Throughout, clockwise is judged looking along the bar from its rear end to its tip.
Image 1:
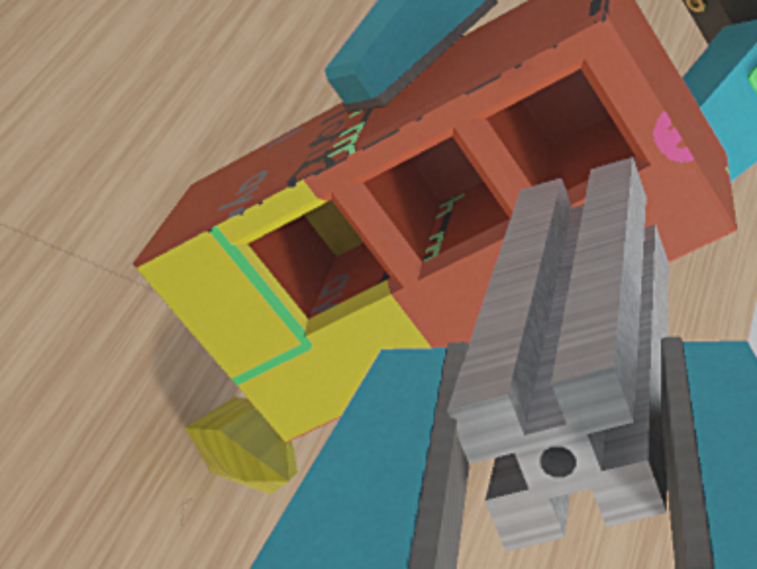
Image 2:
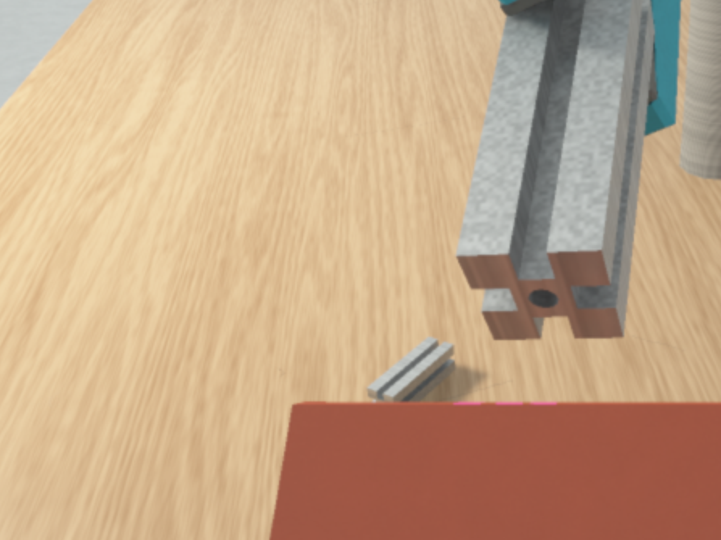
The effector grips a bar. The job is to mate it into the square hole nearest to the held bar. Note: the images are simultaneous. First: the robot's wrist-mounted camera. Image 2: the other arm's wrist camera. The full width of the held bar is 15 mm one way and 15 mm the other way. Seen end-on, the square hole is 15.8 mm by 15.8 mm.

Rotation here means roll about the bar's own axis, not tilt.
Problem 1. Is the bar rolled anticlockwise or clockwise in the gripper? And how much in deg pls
17° anticlockwise
